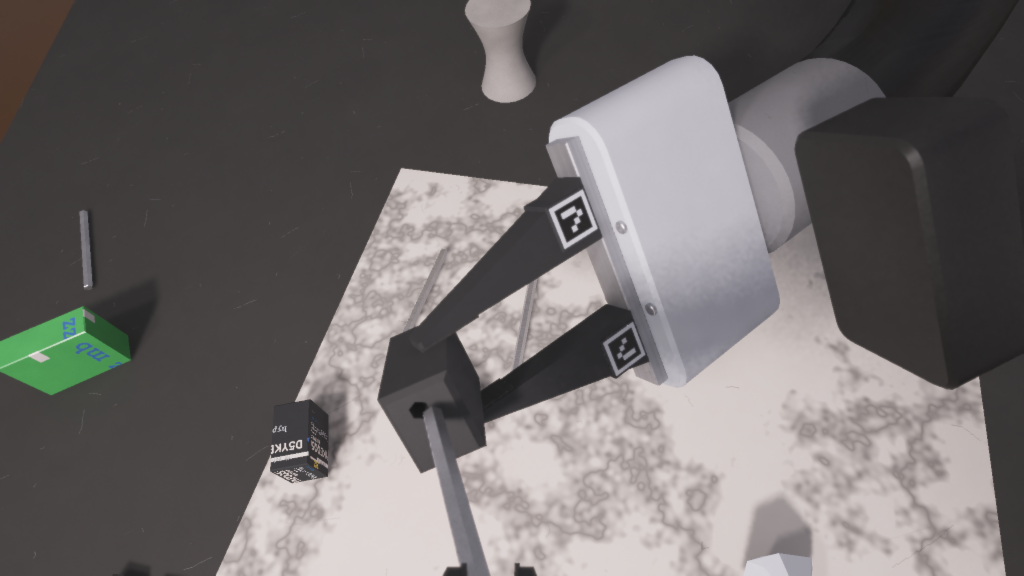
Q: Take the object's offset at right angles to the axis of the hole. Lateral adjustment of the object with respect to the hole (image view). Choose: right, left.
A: Left
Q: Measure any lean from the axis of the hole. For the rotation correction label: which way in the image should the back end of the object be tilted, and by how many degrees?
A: Left, 9°
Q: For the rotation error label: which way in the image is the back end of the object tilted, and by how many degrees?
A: Right, 9°
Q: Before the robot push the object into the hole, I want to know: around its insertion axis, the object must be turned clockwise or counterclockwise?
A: Counterclockwise
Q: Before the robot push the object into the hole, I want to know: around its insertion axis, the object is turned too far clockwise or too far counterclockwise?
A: Too far clockwise
